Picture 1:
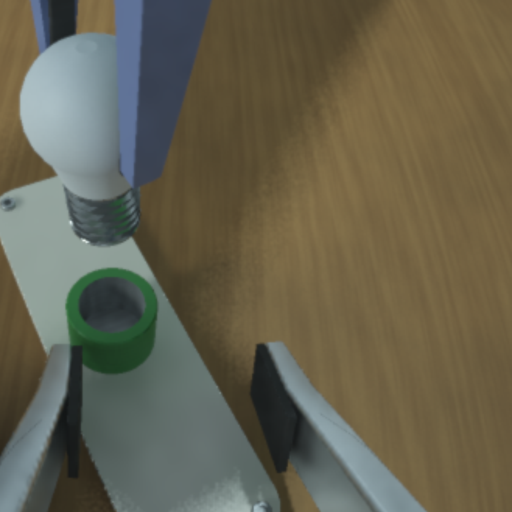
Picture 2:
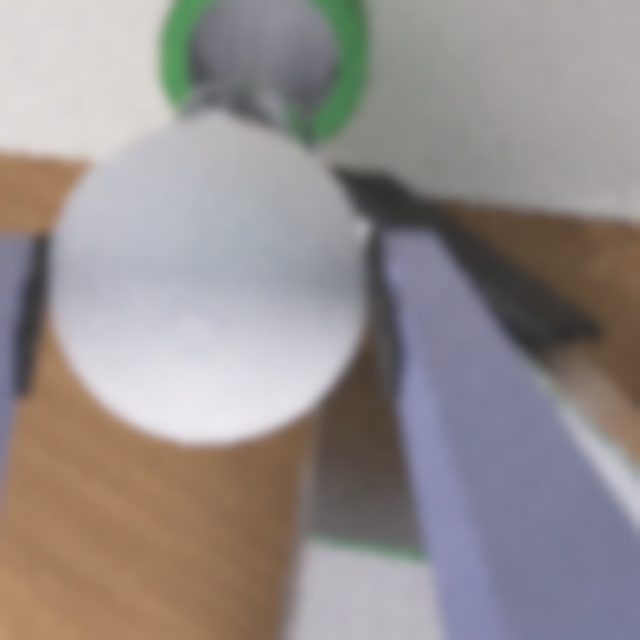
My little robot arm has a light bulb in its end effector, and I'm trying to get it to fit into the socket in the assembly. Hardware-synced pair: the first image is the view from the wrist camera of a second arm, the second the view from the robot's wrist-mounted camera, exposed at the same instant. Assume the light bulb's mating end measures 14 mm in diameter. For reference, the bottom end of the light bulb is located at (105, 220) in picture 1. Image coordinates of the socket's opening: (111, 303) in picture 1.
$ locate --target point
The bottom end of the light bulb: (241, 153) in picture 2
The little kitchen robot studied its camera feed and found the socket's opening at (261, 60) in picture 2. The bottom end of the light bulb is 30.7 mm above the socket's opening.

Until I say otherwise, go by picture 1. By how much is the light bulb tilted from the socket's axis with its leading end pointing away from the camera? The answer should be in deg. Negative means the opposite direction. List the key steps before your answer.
If it were straight, the light bulb would be seen about 40° from end-on
It's seen about 40° from end-on
Its back end leans 40 - 40 = 0°
Final answer: 0
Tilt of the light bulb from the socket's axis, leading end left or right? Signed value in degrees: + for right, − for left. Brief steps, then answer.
Leading end at (105, 220)
30 mm back along its center line: (92, 101)
If it were straight, that would be at (102, 99)
The difference has a component of 10.1 px left
At about 6.23 px/mm, that's 10.1 / 6.23 = 1.6 mm
Its back end leans asin(1.6 / 30) = 3° that way, so its leading end points right
Final answer: 3
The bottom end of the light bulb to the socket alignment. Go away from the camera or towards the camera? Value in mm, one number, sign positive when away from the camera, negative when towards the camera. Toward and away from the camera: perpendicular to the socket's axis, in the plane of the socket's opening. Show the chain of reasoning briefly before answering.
Picture 1: leading end at (105, 220), socket at (111, 303)
Picture 2: leading end at (241, 153), socket at (261, 60)
Let g be the gap along the axis, d the offset away from picture 1's camera, and s the offset to the right in picture 1
s ≈ -0.9 mm
In picture 1 it looks 16.1 mm out along the axis: 0.54 g + 0.84 d = 16.1
In picture 2 it looks 0.3 mm across the axis (right is positive): -0.97 d + 0.23 s = 0.3
Solving: g = 30.6 mm, d = -0.5 mm
Final answer: 0.5
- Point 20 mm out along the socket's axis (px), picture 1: (110, 251)
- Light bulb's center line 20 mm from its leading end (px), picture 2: (219, 235)
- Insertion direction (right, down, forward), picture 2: [0.08, -0.23, 0.97]
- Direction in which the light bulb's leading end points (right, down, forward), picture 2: [0.10, -0.28, 0.96]
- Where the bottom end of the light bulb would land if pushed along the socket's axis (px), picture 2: (262, 70)
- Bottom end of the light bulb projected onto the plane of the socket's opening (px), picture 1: (107, 305)
